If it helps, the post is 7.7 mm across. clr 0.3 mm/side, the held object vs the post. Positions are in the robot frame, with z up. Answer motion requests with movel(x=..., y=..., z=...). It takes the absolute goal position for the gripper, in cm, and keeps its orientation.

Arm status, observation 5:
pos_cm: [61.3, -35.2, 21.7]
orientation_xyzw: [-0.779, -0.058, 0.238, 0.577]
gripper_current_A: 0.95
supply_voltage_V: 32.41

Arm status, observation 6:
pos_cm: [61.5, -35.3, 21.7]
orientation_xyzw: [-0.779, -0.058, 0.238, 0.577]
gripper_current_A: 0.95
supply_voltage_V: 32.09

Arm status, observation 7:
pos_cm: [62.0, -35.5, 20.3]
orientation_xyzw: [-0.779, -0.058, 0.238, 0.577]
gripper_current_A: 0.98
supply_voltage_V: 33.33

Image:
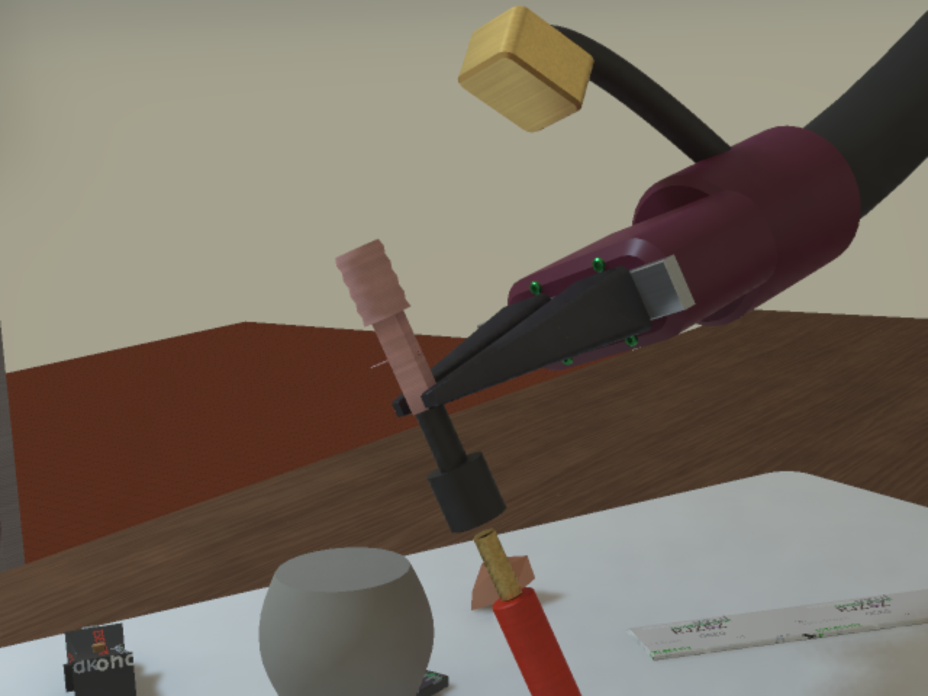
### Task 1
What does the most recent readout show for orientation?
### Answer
[-0.779, -0.058, 0.238, 0.577]

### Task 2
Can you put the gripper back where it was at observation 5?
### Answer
movel(x=61.3, y=-35.2, z=21.7)
